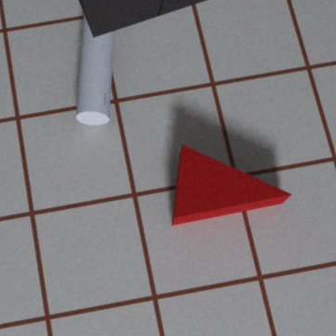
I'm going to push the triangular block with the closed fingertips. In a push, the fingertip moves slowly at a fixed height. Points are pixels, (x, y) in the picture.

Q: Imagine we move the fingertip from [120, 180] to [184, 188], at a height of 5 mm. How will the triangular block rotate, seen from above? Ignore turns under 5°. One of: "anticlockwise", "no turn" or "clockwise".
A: no turn
